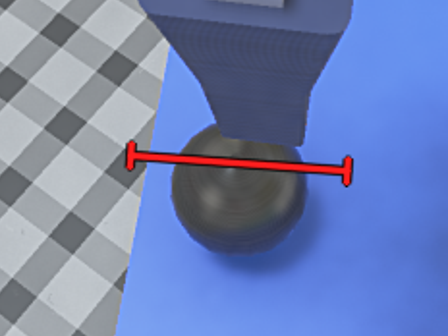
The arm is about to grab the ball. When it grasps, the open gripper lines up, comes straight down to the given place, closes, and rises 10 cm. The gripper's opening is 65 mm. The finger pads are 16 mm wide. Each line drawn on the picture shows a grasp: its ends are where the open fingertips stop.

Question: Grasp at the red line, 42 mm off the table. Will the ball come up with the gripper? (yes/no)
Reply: no
